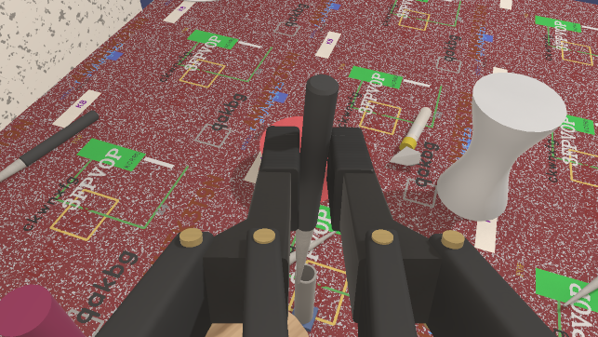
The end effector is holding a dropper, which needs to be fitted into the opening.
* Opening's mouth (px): (305, 273)
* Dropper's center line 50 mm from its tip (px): (304, 227)
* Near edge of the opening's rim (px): (305, 281)

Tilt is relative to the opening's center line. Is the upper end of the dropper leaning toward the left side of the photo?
No

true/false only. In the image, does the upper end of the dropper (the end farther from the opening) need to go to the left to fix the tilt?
true

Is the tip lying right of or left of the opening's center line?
Left
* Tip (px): (298, 282)
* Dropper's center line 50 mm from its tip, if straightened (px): (299, 227)
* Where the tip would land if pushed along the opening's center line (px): (297, 292)
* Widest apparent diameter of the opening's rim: 17 px
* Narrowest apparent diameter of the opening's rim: 16 px

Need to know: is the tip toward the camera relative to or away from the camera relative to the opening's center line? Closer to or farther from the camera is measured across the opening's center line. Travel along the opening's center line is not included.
Toward
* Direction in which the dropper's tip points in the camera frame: [-0.08, 0.64, 0.76]
